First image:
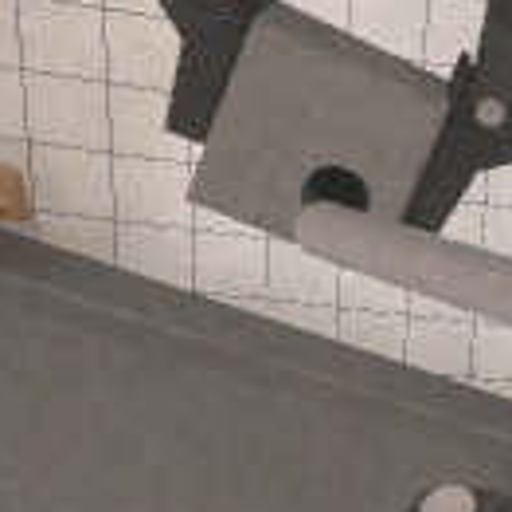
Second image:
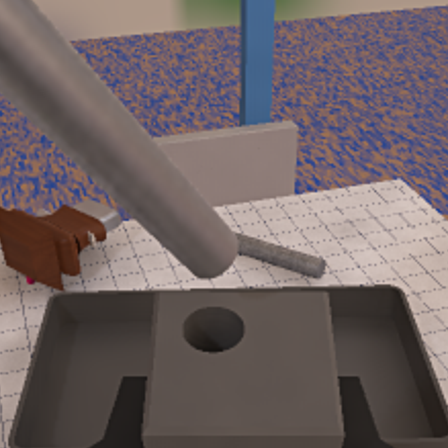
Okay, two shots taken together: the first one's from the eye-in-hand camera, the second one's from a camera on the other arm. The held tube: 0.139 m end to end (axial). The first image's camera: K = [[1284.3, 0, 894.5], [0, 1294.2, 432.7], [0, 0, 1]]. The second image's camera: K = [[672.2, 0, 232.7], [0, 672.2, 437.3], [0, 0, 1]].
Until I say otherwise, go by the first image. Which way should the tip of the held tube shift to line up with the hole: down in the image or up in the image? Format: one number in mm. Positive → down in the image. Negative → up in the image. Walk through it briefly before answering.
Leading end at (322, 229), hole at (335, 198)
Gap along the axis ≈ 13.5 mm
Pushed straight in, it lands at (329, 209)
Its miss has a component of 11.3 px down in the image
Scale that way ≈ 6.45 px/mm
Offset = 11.3 / 6.45 = 1.8 mm
Answer: -1.8

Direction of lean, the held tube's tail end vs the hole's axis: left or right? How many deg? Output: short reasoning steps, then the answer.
Leading end at (322, 229)
30 mm back along its center line: (435, 266)
If it were straight, that would be at (304, 284)
The difference has a component of 129.1 px right
At about 8.18 px/mm, that's 129.1 / 8.18 = 15.8 mm
Its tail end leans asin(15.8 / 30) = 32° that way, so its leading end points left
Answer: Right, 32 degrees

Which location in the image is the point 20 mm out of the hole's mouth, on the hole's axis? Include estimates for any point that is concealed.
(326, 227)

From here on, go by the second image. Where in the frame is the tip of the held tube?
(213, 253)

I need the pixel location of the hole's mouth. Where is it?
(213, 329)

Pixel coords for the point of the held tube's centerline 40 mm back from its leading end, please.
(8, 40)

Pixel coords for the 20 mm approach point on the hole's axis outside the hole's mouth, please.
(209, 225)

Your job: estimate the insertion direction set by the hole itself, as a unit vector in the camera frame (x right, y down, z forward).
[0.00, 0.57, 0.82]

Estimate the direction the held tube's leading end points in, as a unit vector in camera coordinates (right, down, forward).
[0.46, 0.28, 0.84]

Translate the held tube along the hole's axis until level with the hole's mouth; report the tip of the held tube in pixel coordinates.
(215, 319)

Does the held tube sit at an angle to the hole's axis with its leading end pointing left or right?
Right
